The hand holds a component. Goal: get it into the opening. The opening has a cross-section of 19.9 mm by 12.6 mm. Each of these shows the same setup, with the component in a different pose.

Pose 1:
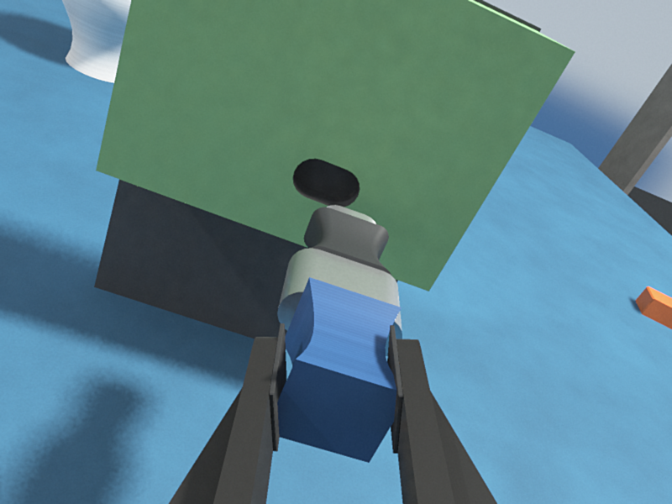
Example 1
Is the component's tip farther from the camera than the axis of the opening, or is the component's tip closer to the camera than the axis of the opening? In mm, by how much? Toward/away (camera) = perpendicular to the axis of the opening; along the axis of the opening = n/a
farther, 7 mm
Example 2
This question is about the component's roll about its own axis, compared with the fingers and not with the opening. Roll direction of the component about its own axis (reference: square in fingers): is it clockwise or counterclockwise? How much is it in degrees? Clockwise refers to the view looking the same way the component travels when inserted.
clockwise, 19°
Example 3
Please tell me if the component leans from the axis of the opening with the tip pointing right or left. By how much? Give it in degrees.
right, 2°
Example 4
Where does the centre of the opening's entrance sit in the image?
[326, 183]

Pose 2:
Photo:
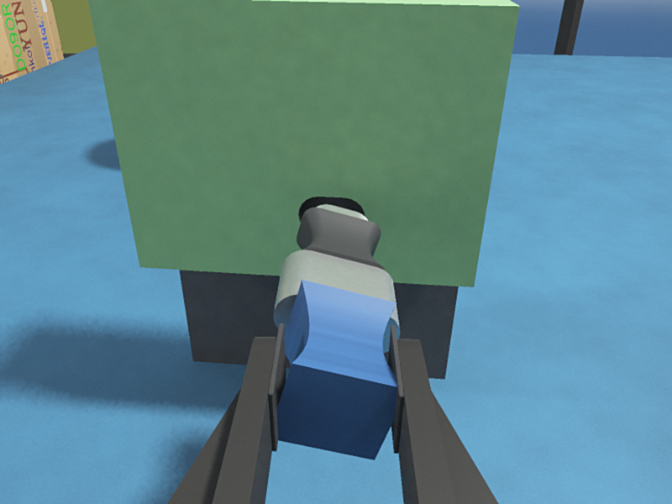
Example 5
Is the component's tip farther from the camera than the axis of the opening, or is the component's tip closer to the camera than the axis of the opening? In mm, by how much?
closer, 4 mm
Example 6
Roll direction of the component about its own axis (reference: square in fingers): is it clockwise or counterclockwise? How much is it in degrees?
clockwise, 15°
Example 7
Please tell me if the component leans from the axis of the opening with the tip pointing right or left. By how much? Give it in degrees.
left, 5°
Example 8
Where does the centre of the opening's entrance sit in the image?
[331, 216]

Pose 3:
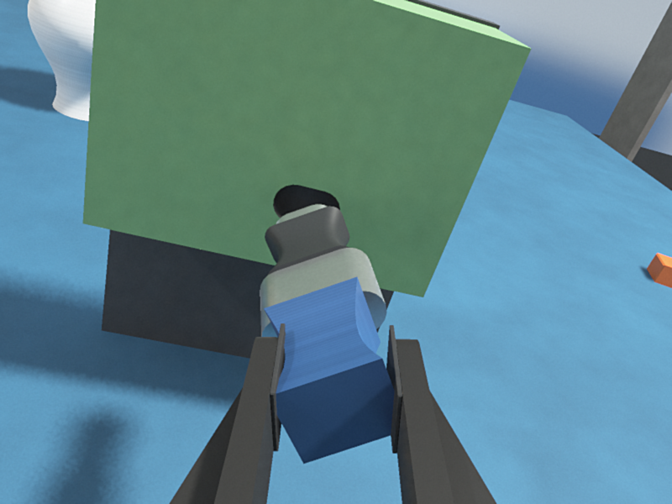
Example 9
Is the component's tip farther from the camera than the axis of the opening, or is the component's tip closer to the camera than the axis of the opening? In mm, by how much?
0 mm
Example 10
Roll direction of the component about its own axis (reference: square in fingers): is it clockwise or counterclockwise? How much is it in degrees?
counterclockwise, 18°
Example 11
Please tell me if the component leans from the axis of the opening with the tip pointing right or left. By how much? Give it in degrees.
left, 6°
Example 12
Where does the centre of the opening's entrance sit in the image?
[306, 207]

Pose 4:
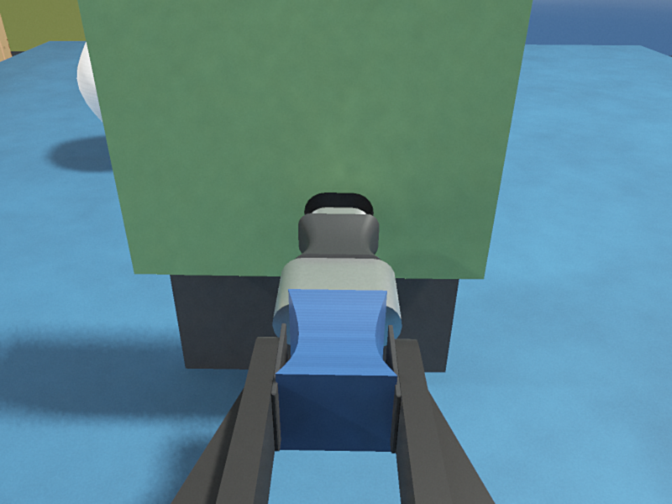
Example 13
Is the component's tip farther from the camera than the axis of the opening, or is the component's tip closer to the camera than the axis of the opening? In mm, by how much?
0 mm
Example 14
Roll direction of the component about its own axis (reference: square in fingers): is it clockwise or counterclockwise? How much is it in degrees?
0°
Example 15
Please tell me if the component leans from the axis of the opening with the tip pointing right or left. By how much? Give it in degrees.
0°
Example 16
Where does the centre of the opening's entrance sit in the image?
[338, 212]
